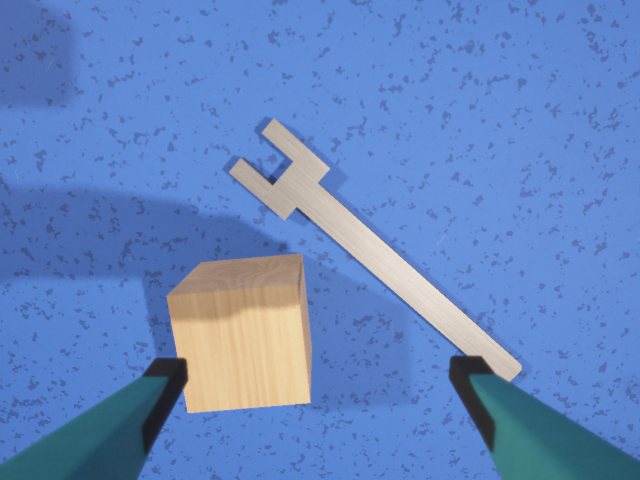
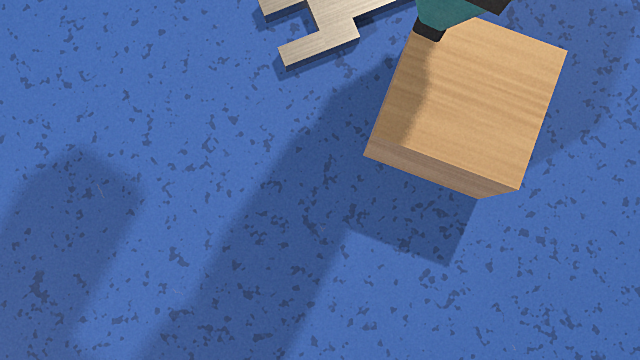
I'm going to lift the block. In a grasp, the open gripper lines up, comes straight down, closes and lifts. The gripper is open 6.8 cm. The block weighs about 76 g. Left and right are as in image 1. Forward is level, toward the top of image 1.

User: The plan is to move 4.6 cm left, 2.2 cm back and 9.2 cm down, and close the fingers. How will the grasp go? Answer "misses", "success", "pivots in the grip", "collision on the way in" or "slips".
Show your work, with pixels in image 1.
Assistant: Open fingertips: (155, 312) and (293, 311)
Their height above the table: 0.9 cm
Way in: a finger hits the block at (290, 340).
Answer: collision on the way in

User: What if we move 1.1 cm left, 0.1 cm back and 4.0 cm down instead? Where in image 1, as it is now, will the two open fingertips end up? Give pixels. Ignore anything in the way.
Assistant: (191, 312) and (382, 311)

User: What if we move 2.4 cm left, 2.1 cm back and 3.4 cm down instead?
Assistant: (155, 372) and (347, 371)

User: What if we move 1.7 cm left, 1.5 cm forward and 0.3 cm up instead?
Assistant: (109, 320) and (386, 318)

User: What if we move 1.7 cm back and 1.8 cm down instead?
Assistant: (210, 387) and (426, 385)
